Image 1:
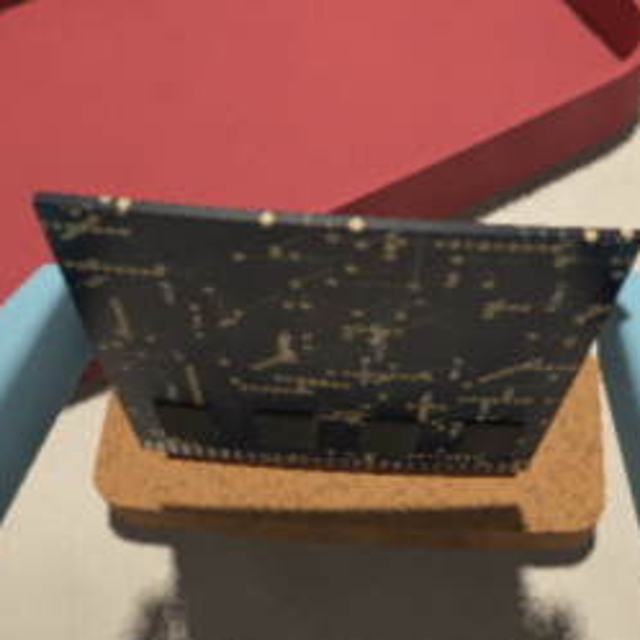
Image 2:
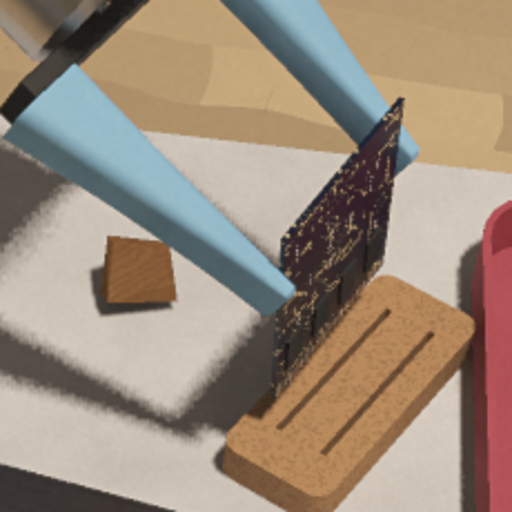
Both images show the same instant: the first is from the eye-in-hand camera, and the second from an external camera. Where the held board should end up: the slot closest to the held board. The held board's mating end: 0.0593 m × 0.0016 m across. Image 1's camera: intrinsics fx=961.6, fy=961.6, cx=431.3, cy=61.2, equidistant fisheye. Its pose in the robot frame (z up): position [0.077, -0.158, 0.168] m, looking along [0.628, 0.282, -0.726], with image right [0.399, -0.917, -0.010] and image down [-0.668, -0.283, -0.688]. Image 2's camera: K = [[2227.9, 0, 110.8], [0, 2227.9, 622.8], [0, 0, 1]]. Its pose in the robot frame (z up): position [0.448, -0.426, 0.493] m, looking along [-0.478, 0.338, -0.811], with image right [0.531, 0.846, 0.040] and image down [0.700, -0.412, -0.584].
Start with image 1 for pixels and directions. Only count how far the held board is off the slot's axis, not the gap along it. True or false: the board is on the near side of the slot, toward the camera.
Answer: True
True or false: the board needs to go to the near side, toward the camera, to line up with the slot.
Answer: False
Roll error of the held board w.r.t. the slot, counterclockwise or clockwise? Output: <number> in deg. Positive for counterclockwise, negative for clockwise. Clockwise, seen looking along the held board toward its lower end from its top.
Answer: 2
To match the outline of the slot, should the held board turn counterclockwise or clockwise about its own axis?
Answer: Clockwise
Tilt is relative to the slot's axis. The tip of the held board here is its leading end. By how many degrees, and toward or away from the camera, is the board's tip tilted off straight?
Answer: 2 degrees, away from the camera.
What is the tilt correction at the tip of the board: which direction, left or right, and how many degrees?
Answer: Right, 5°
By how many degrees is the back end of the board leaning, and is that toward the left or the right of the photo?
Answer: 5°, toward the right.
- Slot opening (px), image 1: [337, 467]
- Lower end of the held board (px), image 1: [333, 461]
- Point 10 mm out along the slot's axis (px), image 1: [331, 446]
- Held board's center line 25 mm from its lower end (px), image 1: [333, 399]
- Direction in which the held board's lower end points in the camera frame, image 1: [-0.09, 0.68, 0.73]
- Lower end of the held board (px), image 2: [327, 330]
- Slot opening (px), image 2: [335, 367]
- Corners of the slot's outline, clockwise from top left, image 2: [385, 308], [391, 311], [282, 429], [276, 425]
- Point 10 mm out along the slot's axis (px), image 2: [339, 344]
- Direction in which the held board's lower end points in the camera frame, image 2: [0.02, 0.52, 0.86]
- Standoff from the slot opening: 14.0 mm
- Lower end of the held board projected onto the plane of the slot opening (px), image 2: [322, 363]
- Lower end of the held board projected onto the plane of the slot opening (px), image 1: [341, 489]
